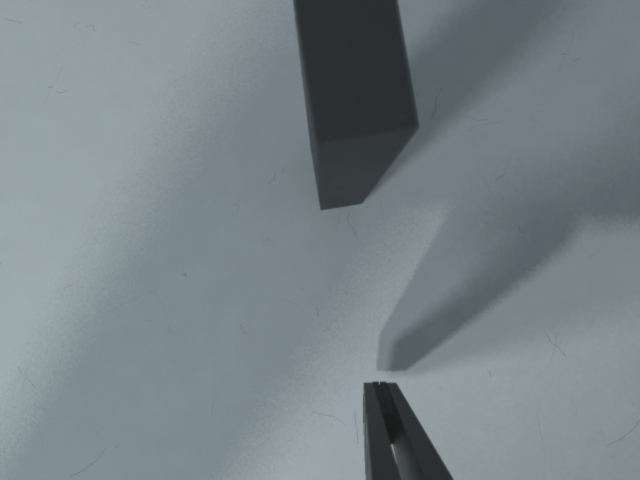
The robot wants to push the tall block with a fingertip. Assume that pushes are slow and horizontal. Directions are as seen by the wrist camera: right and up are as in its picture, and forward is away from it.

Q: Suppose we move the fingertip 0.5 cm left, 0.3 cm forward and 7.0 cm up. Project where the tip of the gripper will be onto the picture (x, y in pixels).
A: [362, 191]

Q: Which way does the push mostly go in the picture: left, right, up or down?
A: up

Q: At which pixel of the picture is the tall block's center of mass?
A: [341, 142]

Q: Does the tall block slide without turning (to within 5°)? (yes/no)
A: no
